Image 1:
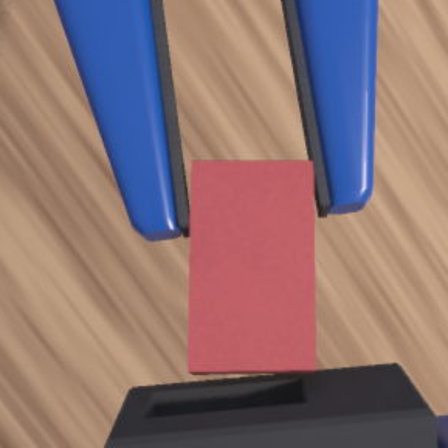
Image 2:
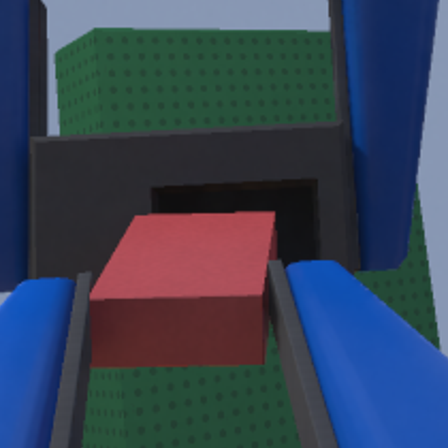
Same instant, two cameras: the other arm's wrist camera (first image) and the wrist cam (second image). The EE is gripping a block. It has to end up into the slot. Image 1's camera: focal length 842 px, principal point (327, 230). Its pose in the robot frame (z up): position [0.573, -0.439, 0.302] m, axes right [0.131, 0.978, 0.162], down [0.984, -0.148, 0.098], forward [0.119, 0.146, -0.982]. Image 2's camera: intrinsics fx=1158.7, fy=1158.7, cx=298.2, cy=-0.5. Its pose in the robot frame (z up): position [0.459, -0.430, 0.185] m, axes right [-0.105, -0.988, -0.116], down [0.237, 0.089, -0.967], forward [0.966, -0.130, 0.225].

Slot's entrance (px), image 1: (227, 397)
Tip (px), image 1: (252, 372)
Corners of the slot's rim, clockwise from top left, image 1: (152, 392), (301, 378), (308, 402), (143, 418)
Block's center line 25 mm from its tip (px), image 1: (253, 196)
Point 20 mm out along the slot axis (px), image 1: (215, 251)
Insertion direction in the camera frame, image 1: [0.06, 0.99, 0.12]
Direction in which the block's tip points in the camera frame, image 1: [0.02, 0.98, -0.22]
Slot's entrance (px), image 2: (236, 226)
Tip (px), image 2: (206, 241)
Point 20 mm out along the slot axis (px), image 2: (233, 217)
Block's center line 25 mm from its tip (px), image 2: (181, 315)
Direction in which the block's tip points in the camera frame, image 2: [0.02, -0.09, 1.00]
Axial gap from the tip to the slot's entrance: 3 mm
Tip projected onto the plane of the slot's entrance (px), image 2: (207, 242)
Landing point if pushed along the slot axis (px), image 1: (254, 391)

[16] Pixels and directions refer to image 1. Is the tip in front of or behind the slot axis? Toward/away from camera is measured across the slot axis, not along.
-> Behind

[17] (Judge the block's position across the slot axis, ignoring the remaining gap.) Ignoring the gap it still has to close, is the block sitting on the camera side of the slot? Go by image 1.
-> No

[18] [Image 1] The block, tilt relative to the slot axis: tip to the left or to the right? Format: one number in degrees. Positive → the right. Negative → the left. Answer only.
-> -4.8

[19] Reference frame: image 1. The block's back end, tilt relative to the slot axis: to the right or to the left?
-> Right

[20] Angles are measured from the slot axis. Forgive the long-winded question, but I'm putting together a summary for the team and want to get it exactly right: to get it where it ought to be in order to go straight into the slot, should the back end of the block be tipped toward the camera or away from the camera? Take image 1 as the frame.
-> Toward

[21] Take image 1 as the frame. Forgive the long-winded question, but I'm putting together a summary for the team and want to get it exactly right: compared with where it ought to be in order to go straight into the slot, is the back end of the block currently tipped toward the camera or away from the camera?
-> Away

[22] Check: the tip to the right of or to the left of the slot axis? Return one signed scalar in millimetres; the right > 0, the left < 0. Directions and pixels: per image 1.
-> 4

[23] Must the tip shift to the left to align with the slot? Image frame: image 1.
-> Yes

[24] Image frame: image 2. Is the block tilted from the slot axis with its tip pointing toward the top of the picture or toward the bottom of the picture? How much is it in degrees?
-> Up, 19.2 degrees

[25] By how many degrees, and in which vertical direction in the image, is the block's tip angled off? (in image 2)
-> 19.2° up
